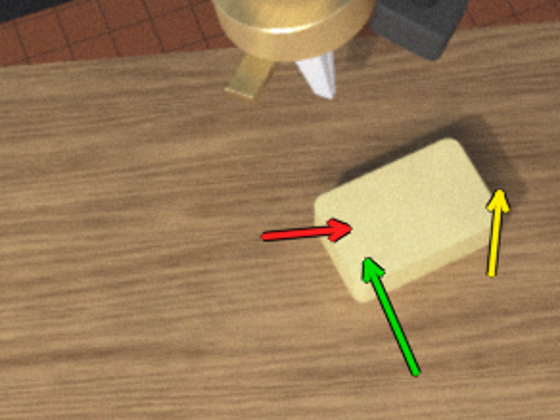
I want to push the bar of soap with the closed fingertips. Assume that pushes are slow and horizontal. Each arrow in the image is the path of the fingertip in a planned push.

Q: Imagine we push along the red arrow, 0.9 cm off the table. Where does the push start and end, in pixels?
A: From (264, 236) to (347, 228)

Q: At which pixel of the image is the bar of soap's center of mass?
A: (406, 219)

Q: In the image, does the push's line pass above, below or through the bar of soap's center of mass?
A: Through it

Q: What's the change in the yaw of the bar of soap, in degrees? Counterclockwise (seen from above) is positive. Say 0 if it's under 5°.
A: 0
